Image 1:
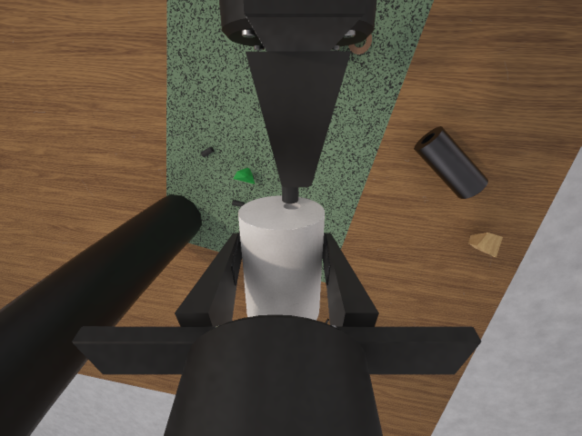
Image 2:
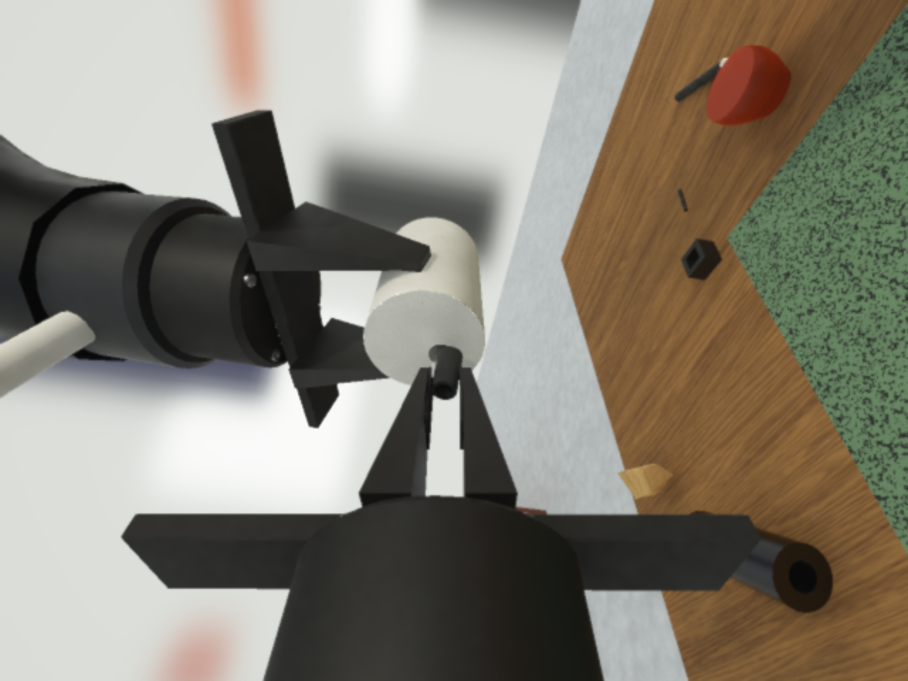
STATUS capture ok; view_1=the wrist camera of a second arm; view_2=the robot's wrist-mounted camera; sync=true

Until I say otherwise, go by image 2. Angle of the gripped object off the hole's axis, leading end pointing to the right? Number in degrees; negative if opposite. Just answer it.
6
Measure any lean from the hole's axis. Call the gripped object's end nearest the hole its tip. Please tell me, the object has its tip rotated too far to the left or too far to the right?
Too far to the right.
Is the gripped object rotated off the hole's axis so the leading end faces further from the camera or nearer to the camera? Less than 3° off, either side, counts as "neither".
neither
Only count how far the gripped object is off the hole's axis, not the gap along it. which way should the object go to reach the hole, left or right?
left
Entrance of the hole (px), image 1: x=291, y=206
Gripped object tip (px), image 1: x=290, y=199
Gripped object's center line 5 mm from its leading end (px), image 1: x=290, y=191
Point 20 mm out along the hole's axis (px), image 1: x=291, y=167
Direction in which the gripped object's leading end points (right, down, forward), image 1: [0.00, 0.86, 0.51]
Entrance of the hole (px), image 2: x=440, y=354
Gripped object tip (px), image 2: x=450, y=356
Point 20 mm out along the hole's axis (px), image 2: x=438, y=394
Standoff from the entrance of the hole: 2.1 mm
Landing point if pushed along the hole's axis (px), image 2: x=450, y=352
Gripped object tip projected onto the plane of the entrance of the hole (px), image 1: x=290, y=203
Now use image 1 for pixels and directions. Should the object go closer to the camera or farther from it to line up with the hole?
Closer
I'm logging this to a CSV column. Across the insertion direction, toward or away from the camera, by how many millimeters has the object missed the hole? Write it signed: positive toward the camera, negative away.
-3.5
